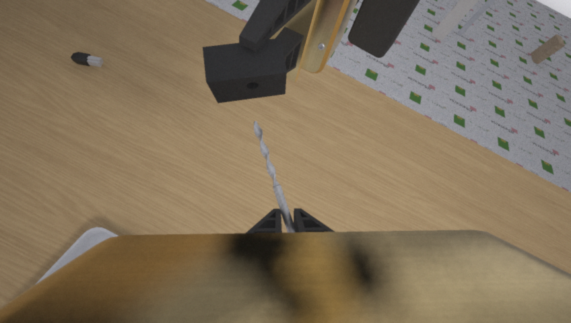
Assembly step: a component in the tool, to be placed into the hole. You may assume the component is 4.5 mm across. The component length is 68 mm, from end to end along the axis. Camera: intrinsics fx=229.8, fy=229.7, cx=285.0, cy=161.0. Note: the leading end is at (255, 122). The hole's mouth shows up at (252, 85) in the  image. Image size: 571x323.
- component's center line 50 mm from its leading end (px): (284, 208)
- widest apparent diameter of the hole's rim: 12 px
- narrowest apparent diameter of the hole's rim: 7 px
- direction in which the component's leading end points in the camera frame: [-0.32, -0.93, 0.19]
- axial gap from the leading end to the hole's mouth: 10.5 mm
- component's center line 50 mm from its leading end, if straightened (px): (268, 212)
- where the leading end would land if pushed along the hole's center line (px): (252, 105)

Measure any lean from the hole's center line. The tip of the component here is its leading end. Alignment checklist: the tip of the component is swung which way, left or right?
left

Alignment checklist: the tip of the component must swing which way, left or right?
right

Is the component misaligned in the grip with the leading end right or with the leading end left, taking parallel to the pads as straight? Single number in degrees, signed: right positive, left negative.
-18.2

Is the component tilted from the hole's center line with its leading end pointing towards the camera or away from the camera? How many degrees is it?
0.0°

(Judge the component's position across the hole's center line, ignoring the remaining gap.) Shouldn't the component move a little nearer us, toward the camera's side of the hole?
Yes
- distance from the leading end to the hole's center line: 20.7 mm
